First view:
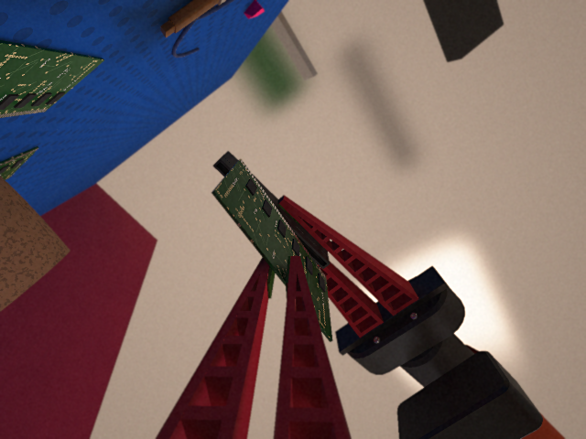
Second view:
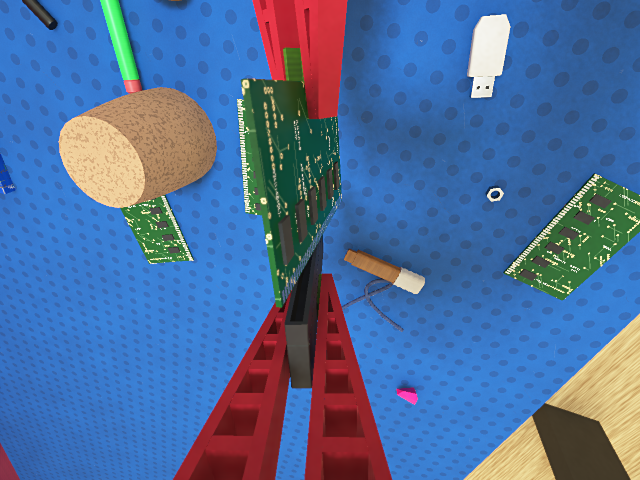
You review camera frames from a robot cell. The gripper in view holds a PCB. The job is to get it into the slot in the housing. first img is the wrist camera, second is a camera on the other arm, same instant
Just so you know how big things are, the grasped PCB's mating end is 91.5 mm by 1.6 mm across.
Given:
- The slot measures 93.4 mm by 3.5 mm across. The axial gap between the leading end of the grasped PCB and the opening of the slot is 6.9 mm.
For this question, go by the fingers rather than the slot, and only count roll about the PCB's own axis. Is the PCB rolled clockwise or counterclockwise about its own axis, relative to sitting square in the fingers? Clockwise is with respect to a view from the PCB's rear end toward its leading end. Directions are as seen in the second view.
counterclockwise

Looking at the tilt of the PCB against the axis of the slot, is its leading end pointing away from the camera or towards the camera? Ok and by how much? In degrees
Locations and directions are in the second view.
0 deg

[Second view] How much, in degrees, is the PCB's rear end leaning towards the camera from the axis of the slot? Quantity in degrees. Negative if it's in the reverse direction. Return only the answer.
0

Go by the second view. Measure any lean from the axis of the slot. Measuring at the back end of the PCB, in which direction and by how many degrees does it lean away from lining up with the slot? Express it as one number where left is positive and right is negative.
+2°

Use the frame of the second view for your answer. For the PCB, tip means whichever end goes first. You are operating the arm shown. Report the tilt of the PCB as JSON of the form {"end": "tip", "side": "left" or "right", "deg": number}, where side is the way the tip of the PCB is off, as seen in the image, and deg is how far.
{"end": "tip", "side": "right", "deg": 2}

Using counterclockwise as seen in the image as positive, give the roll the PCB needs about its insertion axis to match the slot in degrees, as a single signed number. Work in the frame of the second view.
11

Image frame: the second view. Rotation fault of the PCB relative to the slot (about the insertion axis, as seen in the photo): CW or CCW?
CW

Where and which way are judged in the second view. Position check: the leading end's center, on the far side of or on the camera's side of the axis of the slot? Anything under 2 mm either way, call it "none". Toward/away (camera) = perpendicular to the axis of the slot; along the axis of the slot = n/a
camera's side
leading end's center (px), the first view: (286, 223)
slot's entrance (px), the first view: (275, 218)
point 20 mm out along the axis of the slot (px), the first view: (272, 232)
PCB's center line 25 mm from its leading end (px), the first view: (283, 243)
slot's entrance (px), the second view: (309, 248)
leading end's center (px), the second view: (319, 236)
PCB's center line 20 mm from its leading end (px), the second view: (315, 185)
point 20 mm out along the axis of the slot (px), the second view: (306, 200)
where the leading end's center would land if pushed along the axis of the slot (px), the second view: (320, 253)
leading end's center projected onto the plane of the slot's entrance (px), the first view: (286, 218)

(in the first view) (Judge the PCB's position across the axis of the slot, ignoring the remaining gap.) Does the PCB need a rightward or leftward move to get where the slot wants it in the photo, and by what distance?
Leftward, 6.8 mm

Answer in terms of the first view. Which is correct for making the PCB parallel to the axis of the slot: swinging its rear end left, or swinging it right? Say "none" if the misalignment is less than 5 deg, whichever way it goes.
none

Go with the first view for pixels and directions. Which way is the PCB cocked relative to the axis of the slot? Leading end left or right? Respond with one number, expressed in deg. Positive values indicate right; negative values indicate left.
1
